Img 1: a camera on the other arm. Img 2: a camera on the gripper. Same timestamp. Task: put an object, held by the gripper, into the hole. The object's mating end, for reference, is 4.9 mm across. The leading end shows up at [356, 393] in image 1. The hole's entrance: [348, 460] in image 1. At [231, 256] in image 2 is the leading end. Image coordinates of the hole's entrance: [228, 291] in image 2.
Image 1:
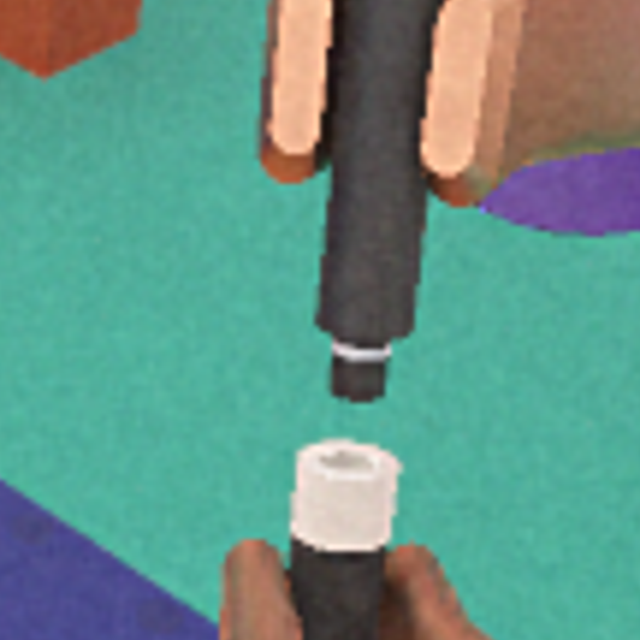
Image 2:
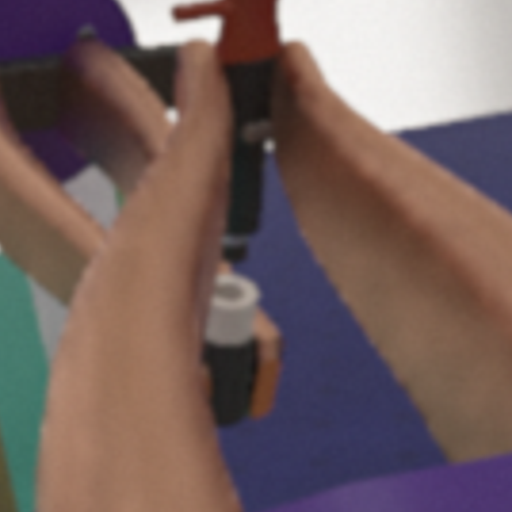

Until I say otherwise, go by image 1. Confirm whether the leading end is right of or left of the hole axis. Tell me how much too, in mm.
0.0 mm
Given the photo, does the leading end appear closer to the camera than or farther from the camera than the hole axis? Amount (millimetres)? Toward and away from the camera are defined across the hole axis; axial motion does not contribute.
closer, 0.1 mm
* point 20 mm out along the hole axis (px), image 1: [375, 230]
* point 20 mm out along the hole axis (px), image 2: [237, 176]
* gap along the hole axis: 6.2 mm
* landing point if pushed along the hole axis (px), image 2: [228, 290]
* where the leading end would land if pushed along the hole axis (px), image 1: [348, 460]
